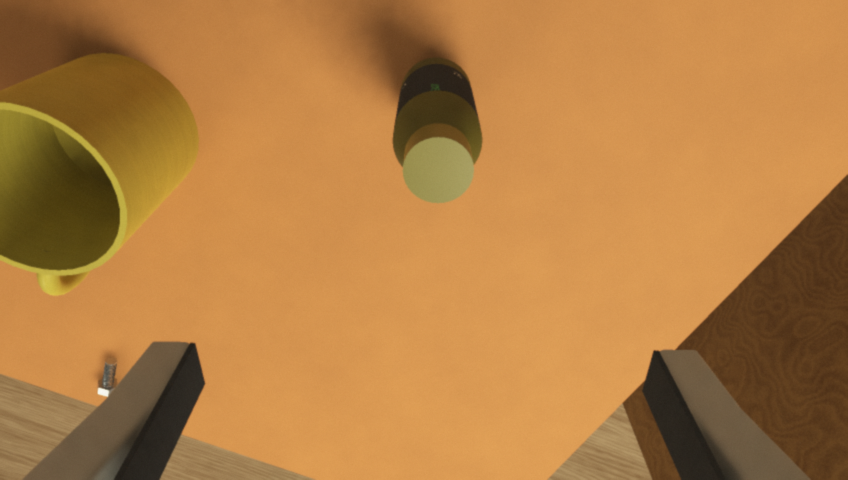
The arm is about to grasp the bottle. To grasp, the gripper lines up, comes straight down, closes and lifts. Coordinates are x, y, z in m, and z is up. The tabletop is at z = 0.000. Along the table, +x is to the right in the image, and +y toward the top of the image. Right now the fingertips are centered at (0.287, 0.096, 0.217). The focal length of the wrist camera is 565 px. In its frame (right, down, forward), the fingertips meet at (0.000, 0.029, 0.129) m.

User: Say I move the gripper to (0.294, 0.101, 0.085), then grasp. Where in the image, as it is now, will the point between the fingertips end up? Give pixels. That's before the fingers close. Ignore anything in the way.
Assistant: (442, 143)

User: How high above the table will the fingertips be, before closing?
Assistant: 0.085 m

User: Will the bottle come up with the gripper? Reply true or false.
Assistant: true
